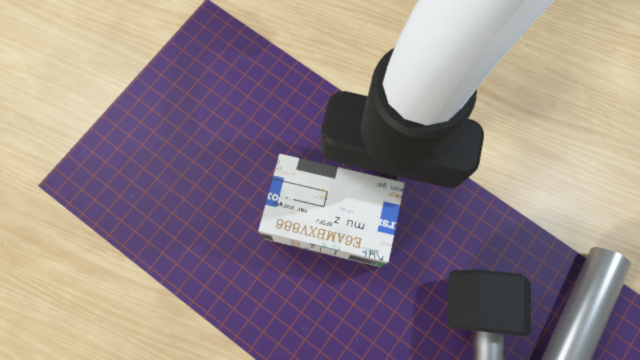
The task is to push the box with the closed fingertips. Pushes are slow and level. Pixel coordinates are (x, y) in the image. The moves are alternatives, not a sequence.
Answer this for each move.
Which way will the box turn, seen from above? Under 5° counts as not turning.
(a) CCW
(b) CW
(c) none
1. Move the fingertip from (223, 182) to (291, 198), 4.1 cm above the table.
c
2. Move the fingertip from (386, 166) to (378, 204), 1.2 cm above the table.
b
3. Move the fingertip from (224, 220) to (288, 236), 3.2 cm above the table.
a
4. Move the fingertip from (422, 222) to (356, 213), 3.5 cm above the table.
c
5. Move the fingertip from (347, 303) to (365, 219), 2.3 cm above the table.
a
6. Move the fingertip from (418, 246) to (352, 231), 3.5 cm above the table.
b
